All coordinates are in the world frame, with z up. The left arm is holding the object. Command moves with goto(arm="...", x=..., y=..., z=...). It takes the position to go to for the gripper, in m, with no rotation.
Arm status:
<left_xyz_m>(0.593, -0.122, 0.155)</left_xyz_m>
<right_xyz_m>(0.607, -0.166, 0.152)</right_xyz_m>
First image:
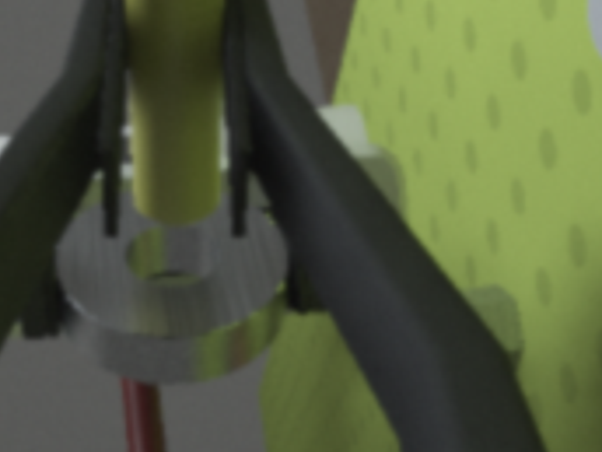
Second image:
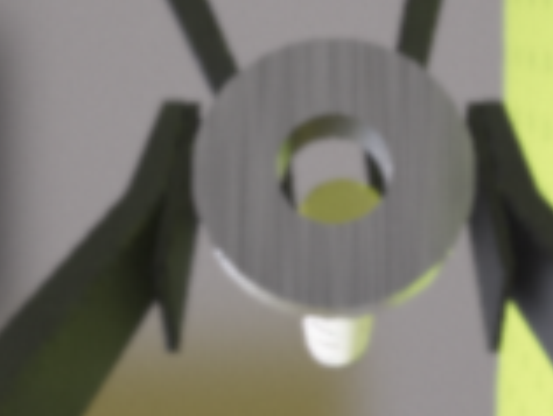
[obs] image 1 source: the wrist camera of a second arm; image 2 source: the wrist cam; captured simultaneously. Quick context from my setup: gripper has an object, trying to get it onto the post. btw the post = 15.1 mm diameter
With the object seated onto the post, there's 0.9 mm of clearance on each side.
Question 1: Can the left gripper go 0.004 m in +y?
goto(arm="left", x=0.593, y=-0.118, z=0.155)
